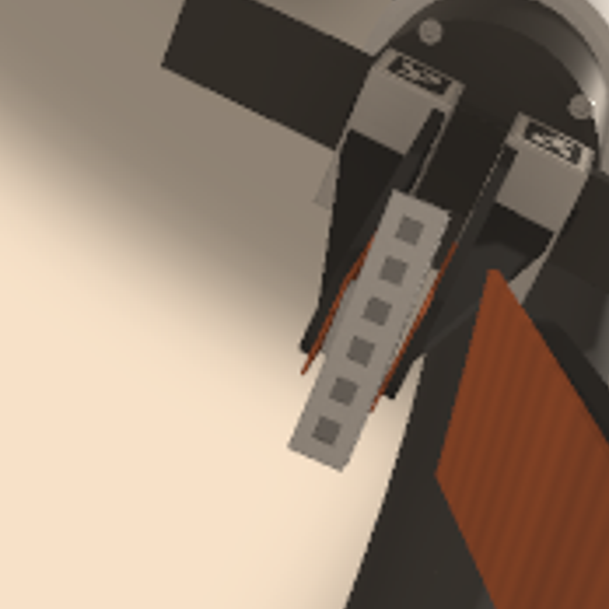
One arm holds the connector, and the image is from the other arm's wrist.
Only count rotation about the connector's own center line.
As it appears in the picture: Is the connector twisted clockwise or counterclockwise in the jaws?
counterclockwise
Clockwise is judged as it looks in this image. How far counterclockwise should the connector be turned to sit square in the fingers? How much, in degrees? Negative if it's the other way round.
-5
